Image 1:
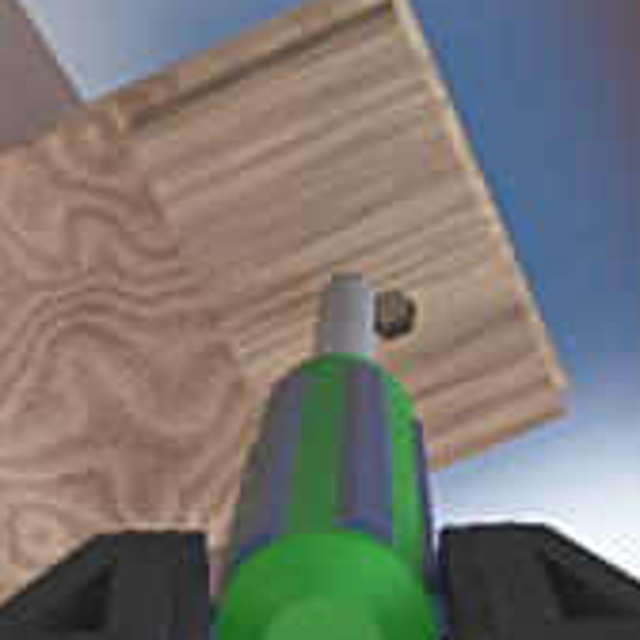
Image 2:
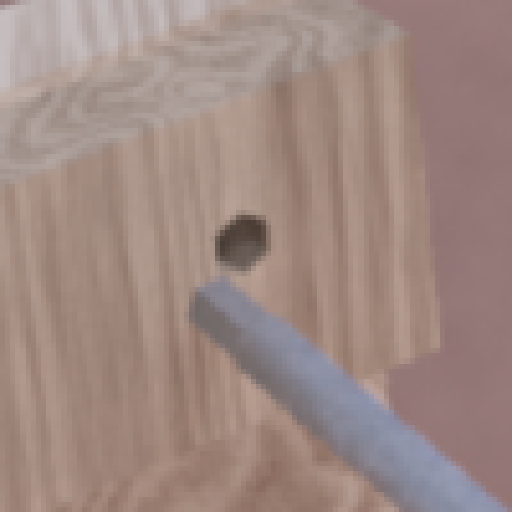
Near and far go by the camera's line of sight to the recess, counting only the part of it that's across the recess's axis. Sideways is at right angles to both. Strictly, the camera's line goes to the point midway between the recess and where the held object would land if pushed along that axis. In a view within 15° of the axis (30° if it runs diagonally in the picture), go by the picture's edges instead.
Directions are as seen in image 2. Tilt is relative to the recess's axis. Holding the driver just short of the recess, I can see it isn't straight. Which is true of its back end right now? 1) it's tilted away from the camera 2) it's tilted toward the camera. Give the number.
2
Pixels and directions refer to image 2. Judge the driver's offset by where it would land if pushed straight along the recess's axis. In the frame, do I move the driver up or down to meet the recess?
up
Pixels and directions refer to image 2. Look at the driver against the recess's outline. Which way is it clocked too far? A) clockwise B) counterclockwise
A
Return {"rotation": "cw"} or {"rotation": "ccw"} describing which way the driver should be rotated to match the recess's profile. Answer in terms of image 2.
{"rotation": "ccw"}
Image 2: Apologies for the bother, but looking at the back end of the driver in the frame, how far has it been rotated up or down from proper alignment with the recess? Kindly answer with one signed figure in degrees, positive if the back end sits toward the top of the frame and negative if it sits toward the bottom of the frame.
-5°
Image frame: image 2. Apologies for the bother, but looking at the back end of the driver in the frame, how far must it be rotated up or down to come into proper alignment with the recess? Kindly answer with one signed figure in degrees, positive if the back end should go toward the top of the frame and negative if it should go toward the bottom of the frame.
+5°
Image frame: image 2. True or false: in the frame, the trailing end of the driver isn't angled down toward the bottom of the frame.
False
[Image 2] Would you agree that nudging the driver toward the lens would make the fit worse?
Yes
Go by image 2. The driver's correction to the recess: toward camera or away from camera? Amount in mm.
Away from camera, 0.8 mm.
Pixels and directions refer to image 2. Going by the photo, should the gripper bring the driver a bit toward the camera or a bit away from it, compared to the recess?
A bit away from the camera, 0.8 mm.
